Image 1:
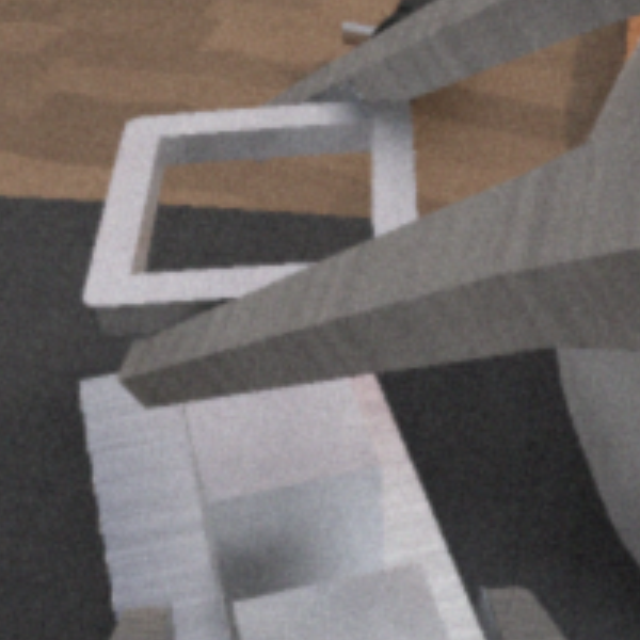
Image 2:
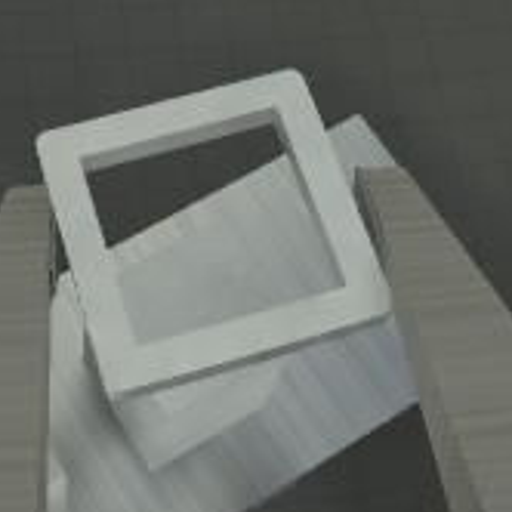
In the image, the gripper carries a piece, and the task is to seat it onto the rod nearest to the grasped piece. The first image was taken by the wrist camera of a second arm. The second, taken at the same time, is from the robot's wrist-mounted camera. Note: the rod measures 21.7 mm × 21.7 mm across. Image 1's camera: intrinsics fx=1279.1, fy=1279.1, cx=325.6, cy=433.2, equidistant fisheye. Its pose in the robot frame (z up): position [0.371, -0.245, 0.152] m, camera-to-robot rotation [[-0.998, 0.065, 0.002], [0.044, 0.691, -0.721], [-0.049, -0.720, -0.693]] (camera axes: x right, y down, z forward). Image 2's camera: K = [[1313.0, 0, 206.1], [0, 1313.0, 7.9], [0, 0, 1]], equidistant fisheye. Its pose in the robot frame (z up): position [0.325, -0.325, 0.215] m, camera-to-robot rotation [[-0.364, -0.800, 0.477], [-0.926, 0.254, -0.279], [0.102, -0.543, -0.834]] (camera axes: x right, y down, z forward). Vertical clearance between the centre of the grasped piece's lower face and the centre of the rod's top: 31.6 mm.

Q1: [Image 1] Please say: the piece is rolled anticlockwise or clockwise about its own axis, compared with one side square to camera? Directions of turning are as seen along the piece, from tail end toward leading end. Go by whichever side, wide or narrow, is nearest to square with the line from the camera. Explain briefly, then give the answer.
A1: Across its leading end, its midline runs from [113, 233] to [417, 214]
Square to the camera, that would run from [111, 248] to [414, 199]
So it's rolled about 9° clockwise
Final answer: Clockwise

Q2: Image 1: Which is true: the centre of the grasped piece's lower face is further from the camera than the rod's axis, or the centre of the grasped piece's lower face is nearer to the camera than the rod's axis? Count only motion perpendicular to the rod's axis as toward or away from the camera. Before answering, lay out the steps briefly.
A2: Image 1: leading end at [262, 223], rod at [276, 424]
Image 2: leading end at [209, 236], rod at [192, 315]
Let g be the gap along the axis, d the offset away from image 1's camera, and s the offset to the right in image 1
s ≈ 0.8 mm
In image 1 it looks 22.1 mm out along the axis: 0.73 g + 0.68 d = 22.1
In image 2 it looks -0.6 mm across the axis (right is positive): 0.78 d + 0.62 s = -0.6
Solving: g = 31.6 mm, d = -1.4 mm
Final answer: Nearer

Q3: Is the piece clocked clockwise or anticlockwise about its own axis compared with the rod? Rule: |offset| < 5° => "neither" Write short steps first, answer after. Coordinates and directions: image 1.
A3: Across its leading end, its midline runs from [113, 233] to [417, 214]
Matched to the rod, that would run from [112, 258] to [410, 189]
So it's rolled about 15° clockwise
Final answer: Clockwise

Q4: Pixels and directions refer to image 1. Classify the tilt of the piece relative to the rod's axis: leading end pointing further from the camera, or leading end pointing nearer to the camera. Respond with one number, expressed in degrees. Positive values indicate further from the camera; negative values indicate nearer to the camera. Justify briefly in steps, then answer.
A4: If it were straight, the piece would be seen about 56° from end-on
It's seen about 52° from end-on
Its tail end leans 56 - 52 = 4° nearer to the camera, so its leading end points further from the camera
Final answer: 4

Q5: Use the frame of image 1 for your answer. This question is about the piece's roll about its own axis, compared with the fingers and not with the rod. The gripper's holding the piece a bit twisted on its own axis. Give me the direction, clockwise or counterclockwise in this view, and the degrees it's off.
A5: Counterclockwise, 13°
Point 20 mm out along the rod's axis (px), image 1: [263, 299]
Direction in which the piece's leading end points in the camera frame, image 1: [0.09, 0.67, 0.74]
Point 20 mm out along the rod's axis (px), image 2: [206, 263]
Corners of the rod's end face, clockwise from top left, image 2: [86, 289], [214, 219], [298, 340], [167, 417]
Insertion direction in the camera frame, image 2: [-0.10, 0.54, 0.83]
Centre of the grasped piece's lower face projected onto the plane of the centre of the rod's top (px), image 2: [185, 323]
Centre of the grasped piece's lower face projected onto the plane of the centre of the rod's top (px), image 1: [283, 430]
